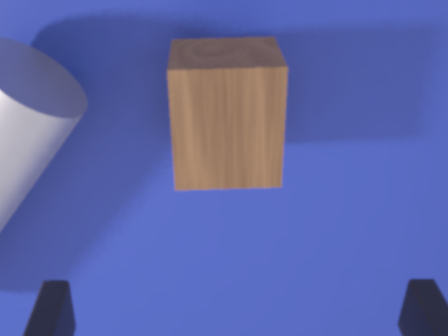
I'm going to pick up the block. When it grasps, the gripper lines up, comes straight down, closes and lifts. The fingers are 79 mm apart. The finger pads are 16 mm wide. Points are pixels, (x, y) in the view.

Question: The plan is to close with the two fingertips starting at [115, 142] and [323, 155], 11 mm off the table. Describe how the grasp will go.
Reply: It's held firmly, and lifts cleanly.
